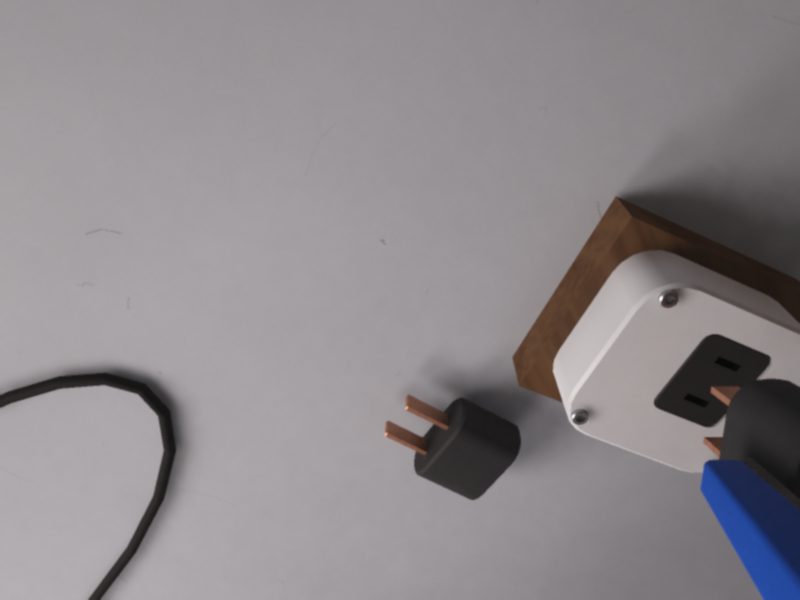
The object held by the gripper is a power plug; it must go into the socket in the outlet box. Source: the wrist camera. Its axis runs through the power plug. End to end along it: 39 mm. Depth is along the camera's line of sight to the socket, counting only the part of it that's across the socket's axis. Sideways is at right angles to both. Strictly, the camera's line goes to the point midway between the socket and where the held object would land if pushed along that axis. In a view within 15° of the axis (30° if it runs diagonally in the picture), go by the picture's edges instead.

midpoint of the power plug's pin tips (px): (719, 414)
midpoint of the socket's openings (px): (711, 382)
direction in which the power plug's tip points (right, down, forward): [-0.02, -0.24, 0.97]
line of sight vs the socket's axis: 43 deg
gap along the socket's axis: 14.8 mm
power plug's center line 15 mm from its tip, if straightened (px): (749, 459)
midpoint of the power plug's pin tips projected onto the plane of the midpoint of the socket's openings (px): (695, 376)
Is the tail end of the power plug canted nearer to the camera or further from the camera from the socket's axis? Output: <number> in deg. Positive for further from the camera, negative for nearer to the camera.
-11
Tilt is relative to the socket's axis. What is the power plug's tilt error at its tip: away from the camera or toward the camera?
The tip is off by 11° away from the camera.
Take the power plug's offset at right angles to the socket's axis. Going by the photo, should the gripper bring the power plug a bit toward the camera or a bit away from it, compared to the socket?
A bit away from the camera, 4.3 mm.
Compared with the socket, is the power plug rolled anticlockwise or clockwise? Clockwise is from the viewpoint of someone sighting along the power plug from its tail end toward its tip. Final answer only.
anticlockwise
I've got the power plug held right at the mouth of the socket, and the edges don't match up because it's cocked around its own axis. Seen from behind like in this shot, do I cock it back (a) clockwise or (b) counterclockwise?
a
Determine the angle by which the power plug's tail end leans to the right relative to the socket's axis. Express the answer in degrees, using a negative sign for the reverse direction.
11
